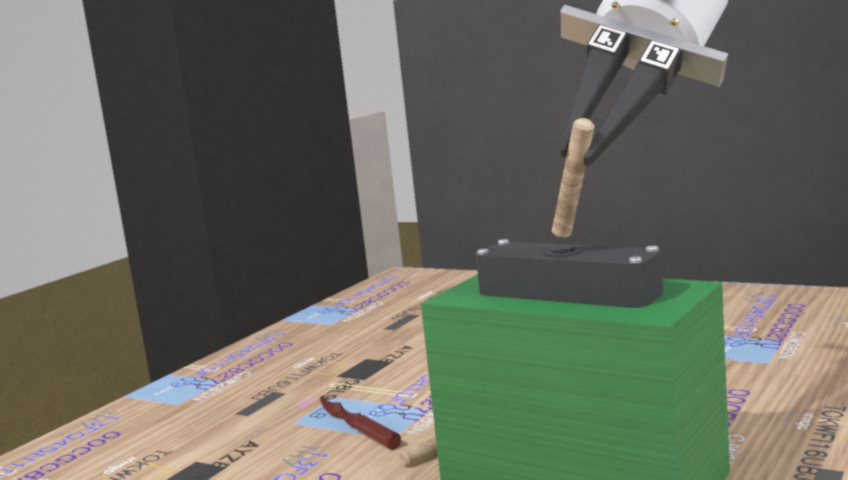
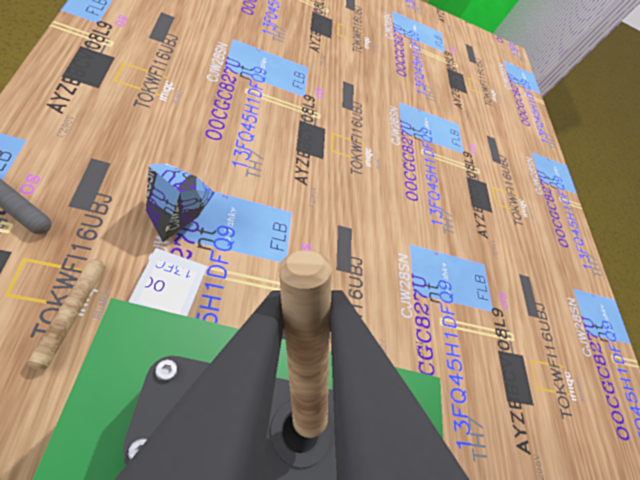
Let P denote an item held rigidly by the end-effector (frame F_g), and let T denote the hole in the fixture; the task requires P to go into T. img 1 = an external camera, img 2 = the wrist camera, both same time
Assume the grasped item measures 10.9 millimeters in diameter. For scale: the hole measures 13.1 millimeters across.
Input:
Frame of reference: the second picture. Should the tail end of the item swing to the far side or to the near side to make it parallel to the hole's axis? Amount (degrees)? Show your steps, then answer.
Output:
Tip at (310, 422)
50 mm back along its center line: (307, 328)
If it were straight, that would be at (387, 391)
The difference has a component of 43.3 px to the near side
At about 3.8 px/mm, that's 43.3 / 3.8 = 11.4 mm
Its tail end leans asin(11.4 / 50) = 13° that way, so its tip points to the far side
So: Far side, 13°
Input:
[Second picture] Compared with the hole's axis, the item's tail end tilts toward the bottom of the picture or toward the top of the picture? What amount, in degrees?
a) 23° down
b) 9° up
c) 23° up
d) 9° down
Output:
c
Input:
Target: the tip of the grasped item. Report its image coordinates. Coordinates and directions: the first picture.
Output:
(561, 234)
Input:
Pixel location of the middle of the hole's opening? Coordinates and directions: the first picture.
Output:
(562, 250)
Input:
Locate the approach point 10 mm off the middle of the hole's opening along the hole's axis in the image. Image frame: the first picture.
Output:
(561, 233)
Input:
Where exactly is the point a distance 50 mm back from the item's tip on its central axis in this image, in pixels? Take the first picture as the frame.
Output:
(576, 158)
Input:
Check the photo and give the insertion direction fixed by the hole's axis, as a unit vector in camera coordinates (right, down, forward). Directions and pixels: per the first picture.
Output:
[0.11, 0.97, 0.22]
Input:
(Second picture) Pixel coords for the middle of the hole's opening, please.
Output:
(301, 431)
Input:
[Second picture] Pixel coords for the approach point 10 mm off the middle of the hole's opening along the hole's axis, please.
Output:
(311, 427)
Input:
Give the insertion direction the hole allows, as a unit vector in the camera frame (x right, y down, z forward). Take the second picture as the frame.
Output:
[-0.36, 0.49, 0.79]
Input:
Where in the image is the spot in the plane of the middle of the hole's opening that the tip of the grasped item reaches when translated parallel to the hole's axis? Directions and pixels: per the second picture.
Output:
(300, 426)
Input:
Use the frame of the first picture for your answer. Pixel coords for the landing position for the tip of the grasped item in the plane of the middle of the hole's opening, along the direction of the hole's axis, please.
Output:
(562, 251)
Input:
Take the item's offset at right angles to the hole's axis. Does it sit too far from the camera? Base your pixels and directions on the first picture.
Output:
No.
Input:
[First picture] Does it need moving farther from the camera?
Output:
Yes.
